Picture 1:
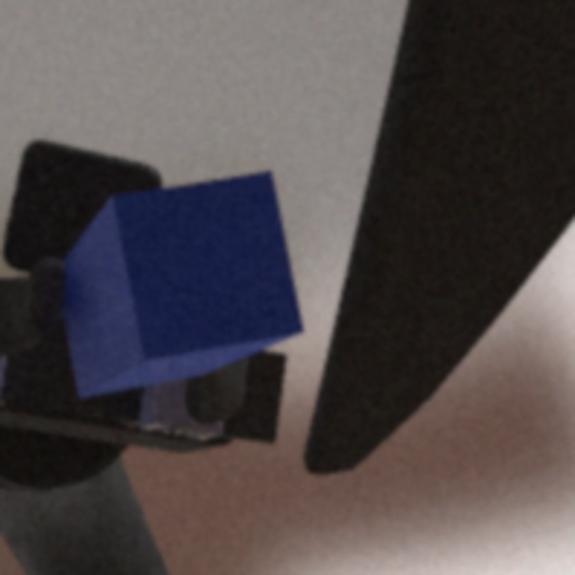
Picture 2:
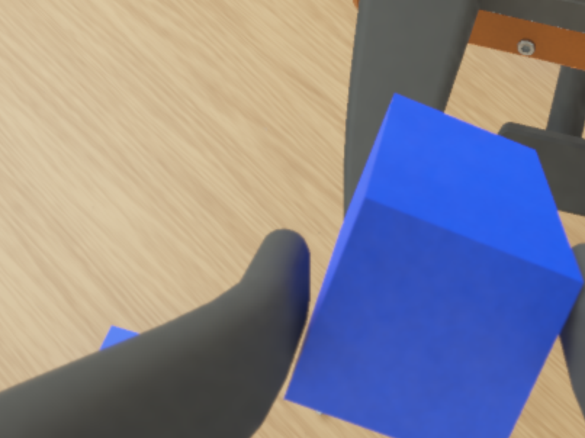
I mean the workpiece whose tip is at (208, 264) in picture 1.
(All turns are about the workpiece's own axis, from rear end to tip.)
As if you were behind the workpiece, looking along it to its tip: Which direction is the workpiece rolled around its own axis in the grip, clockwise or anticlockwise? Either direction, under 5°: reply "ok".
clockwise
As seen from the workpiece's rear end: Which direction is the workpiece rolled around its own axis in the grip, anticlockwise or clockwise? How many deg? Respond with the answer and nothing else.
clockwise, 20°
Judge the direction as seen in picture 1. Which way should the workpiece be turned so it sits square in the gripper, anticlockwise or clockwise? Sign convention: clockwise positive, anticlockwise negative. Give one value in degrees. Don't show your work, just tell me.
20
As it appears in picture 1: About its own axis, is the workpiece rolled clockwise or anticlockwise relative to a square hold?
anticlockwise
